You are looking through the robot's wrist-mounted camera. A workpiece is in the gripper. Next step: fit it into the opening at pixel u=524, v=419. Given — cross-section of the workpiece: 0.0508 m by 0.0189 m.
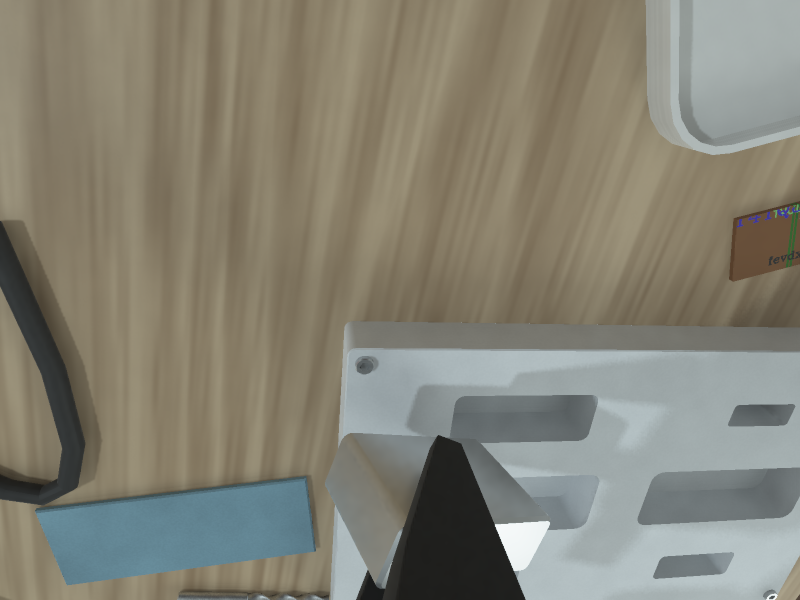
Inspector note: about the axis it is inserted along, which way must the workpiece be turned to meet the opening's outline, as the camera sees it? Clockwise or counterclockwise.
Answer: counterclockwise
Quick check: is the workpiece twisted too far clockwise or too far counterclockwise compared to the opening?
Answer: clockwise
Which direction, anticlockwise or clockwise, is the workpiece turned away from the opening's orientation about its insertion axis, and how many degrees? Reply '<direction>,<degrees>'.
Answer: clockwise,18
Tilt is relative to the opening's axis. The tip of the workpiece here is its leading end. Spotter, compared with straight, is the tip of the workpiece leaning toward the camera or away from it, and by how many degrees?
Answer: Toward the camera, 7°
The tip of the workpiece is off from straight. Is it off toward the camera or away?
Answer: toward
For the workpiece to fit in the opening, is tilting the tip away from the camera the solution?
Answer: Yes
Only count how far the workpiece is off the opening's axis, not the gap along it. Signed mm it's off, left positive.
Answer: 40.7 mm
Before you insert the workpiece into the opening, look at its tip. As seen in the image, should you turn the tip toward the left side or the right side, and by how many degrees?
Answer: The right side, 17 degrees
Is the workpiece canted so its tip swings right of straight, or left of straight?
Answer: Left
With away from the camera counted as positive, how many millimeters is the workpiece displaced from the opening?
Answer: -18.8 mm
